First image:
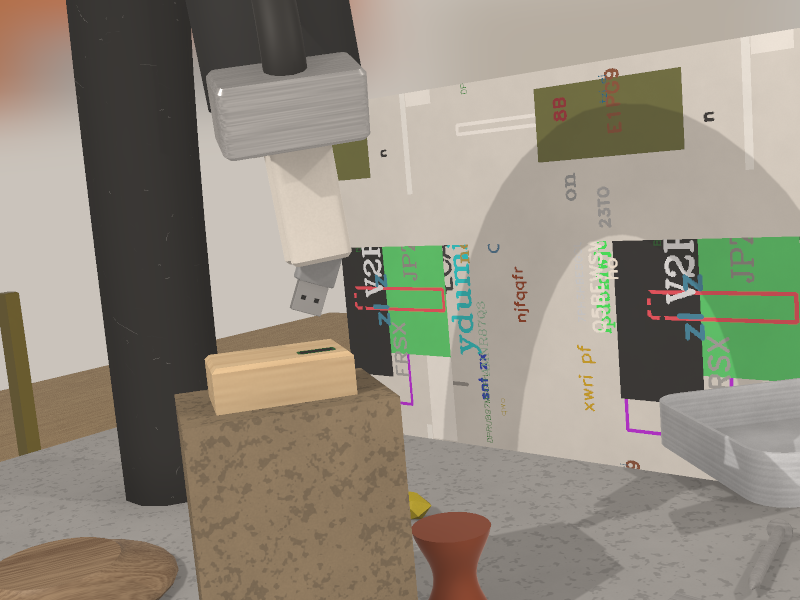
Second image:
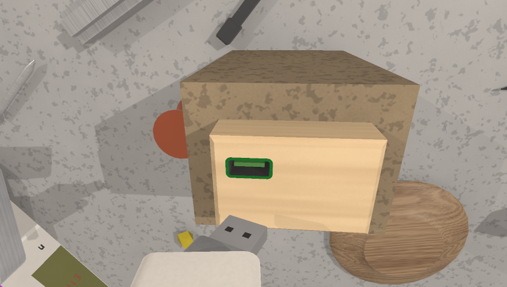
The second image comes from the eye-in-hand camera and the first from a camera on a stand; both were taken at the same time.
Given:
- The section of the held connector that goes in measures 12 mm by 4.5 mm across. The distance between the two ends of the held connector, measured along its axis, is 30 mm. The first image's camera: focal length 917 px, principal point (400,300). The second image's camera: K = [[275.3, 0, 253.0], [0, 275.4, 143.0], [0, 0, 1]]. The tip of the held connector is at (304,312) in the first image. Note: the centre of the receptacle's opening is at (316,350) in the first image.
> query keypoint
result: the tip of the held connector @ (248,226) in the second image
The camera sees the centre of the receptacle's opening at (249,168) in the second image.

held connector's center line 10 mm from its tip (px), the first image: (312,287)
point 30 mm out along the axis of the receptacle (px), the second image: (234,236)
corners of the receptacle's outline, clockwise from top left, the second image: (228,160), (269,161), (269,176), (229,174)
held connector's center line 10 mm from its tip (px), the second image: (229,249)
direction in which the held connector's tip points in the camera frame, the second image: [0.45, -0.33, 0.83]
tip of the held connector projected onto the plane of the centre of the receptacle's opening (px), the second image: (252,198)
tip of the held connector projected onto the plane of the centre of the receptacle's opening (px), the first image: (308,346)
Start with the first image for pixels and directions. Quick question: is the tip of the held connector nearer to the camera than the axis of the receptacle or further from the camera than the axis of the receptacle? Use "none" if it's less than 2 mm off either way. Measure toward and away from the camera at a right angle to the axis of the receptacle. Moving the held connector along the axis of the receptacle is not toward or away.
further
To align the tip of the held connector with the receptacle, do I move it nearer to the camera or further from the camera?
nearer
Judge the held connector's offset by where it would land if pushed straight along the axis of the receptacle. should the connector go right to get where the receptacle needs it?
yes
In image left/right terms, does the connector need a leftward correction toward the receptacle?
No
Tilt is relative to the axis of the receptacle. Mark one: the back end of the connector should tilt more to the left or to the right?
left
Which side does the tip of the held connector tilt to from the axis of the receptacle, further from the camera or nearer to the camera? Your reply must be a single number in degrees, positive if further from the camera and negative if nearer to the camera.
-1.9
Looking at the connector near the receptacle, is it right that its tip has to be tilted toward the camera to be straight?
No
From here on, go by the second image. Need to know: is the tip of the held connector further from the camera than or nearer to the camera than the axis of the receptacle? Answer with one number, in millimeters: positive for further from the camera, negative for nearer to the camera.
+10.7
